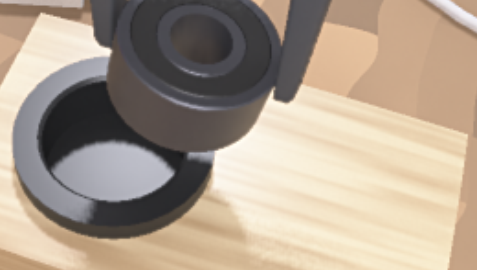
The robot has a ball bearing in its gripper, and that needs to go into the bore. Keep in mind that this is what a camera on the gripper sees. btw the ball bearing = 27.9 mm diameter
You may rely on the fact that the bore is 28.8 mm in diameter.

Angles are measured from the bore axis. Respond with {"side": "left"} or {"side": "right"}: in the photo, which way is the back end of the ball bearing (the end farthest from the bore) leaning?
{"side": "right"}
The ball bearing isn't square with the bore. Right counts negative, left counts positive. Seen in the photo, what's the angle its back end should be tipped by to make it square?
9°
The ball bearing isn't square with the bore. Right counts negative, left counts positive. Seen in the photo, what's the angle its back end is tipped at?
-9°
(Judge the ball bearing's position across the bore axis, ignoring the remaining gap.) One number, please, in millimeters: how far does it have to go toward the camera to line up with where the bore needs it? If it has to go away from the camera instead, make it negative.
-3.2 mm
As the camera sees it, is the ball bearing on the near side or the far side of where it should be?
the near side
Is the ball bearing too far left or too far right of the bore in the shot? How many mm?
Right, 12.9 mm
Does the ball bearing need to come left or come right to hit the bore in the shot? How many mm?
Left, 12.9 mm
